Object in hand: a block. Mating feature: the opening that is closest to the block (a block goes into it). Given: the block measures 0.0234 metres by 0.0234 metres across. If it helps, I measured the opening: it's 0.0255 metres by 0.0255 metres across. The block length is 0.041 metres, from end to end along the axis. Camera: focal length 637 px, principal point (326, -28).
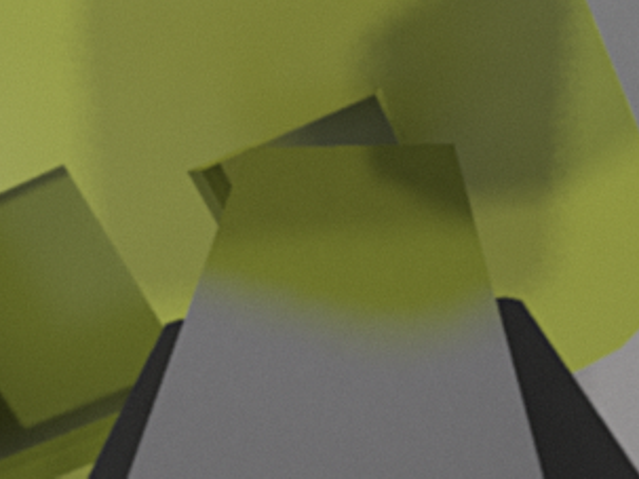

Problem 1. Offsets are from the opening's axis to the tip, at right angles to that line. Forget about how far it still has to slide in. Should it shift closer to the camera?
No
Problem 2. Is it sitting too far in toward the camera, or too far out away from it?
Too far in toward the camera
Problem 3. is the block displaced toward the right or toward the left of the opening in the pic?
toward the right
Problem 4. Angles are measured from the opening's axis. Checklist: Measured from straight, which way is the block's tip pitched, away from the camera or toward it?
The tip is pitched 2° toward the camera.
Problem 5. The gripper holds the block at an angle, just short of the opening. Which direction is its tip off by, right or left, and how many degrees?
Right, 3 degrees
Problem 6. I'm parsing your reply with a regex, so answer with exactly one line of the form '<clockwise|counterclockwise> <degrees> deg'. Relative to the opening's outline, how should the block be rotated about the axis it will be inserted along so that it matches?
counterclockwise 22 deg
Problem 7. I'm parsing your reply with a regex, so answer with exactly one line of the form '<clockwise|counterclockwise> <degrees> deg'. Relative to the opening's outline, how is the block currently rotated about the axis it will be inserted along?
clockwise 22 deg
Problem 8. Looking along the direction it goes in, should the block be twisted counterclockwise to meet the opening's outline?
Yes.
